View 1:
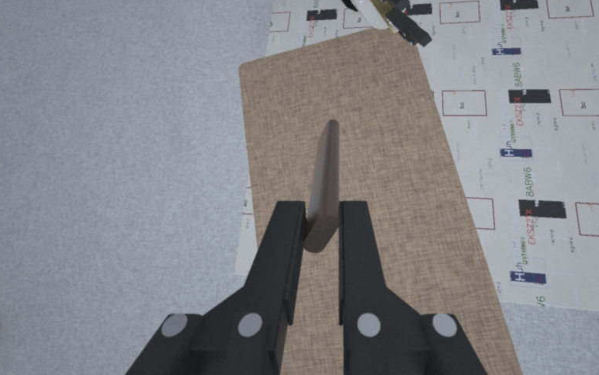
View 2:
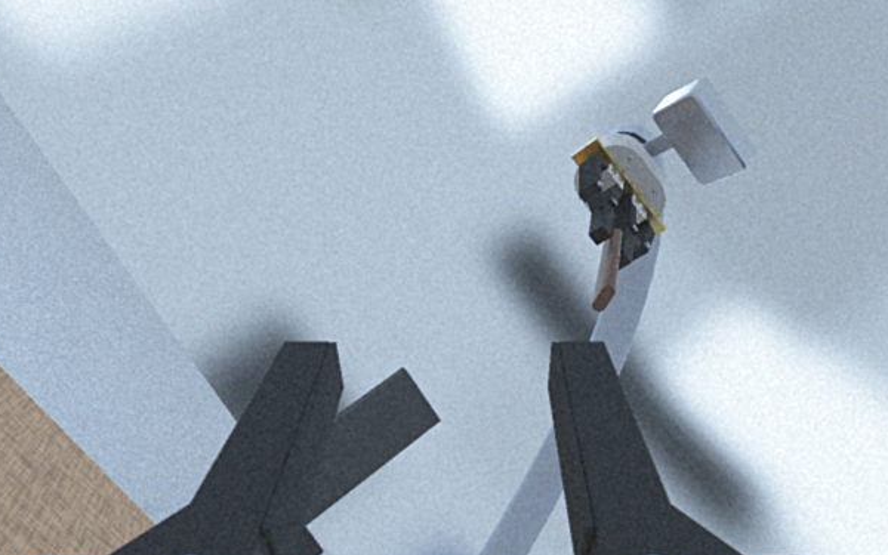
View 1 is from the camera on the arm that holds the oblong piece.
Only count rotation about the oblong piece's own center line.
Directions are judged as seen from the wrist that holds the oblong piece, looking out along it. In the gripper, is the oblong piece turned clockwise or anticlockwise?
clockwise

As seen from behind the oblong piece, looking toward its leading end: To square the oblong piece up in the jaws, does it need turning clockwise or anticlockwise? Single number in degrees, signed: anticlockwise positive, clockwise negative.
26

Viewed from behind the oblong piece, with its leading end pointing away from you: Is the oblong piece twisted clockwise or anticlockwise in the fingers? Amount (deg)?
26 degrees clockwise
